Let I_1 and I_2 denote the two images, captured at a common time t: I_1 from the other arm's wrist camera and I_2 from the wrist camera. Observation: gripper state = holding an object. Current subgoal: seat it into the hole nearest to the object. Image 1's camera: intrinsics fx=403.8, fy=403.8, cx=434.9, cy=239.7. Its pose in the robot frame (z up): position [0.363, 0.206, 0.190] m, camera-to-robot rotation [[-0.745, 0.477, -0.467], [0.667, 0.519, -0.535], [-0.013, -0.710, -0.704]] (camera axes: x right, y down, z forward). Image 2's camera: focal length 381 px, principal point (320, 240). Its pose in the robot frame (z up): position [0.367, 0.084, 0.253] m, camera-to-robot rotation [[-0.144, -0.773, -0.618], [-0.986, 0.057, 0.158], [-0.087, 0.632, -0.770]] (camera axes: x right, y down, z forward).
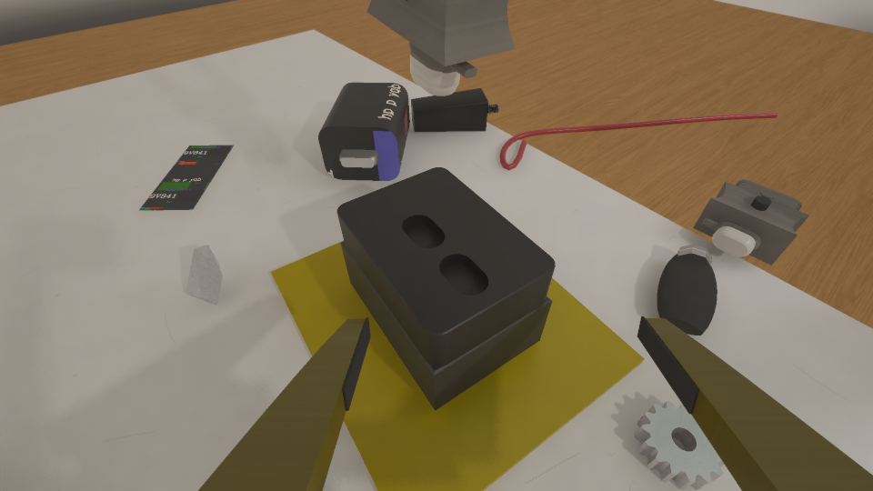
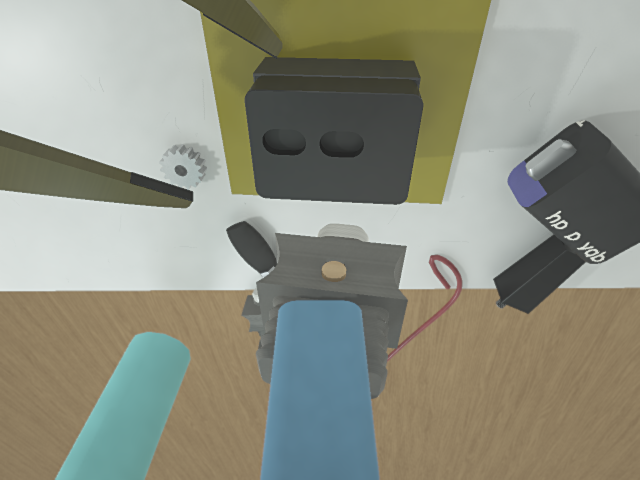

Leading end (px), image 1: (433, 84)
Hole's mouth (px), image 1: (423, 230)
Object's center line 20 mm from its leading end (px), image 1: (436, 24)
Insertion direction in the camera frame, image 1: [0.01, 0.71, 0.70]
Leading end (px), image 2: (343, 234)
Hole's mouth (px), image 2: (341, 144)
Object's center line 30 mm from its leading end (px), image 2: (334, 287)
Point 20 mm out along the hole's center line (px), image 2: (339, 162)
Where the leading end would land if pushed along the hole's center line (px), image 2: (348, 161)
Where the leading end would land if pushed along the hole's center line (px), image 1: (436, 217)

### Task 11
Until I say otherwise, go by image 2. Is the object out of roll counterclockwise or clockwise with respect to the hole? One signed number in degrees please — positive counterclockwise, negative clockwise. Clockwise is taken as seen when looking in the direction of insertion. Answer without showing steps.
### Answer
0.0

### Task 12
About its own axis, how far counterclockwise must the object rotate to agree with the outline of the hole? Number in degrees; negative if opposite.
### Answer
0.0

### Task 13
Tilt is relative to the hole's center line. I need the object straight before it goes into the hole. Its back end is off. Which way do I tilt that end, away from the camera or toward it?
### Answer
Toward the camera.

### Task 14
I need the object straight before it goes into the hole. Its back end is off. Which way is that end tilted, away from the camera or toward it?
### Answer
Away from the camera.

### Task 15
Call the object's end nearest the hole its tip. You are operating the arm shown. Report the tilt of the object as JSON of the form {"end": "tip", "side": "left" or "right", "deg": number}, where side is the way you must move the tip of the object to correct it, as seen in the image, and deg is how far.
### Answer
{"end": "tip", "side": "left", "deg": 3.9}

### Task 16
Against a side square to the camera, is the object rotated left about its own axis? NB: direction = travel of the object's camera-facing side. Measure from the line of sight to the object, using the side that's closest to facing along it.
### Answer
Yes

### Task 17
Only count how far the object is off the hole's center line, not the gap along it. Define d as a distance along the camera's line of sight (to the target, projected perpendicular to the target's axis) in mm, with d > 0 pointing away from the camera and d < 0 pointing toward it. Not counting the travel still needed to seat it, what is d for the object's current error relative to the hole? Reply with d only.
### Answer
9.6

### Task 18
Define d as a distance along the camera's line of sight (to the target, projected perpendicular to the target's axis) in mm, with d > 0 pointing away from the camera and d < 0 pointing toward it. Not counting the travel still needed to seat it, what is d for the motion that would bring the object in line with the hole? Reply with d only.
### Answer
-9.6
